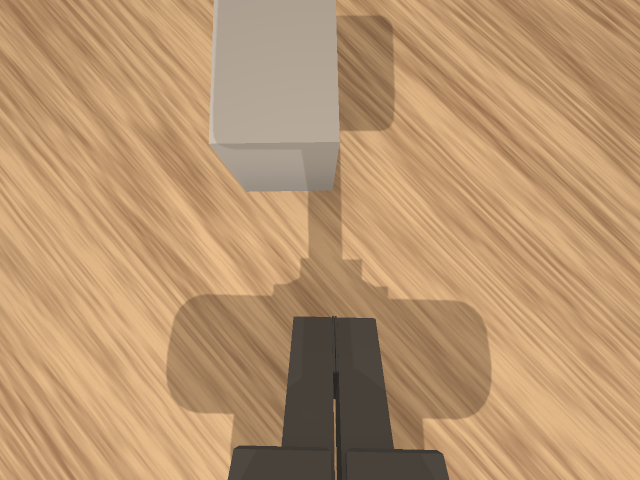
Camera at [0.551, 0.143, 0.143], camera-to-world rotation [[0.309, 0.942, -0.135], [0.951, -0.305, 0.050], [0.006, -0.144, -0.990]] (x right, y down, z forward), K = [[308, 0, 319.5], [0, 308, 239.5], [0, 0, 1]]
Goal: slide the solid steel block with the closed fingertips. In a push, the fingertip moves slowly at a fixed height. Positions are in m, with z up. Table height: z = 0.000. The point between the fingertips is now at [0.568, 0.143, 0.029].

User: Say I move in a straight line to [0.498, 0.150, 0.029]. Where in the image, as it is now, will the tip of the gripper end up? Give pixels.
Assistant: [292, 148]

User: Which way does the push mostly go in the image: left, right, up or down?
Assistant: up

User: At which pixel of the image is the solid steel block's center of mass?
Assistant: [283, 111]

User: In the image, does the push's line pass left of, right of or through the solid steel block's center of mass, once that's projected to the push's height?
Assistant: Through it

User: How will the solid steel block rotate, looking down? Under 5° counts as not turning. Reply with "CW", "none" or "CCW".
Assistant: none
